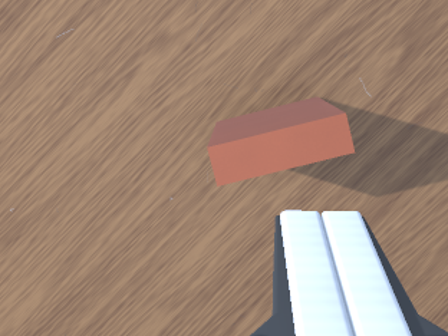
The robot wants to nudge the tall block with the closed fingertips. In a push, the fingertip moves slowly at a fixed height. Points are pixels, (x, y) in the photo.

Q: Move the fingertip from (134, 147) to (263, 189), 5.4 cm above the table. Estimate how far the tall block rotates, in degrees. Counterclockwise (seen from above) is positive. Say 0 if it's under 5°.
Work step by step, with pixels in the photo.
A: In the photo, it goes mostly right.
The center of mass is at (274, 134). Projected to the push's height, it's at (277, 142).
The push's line passes below the center of mass.
Pushing right, below the center of mass, turns it counterclockwise.
Answer: 44
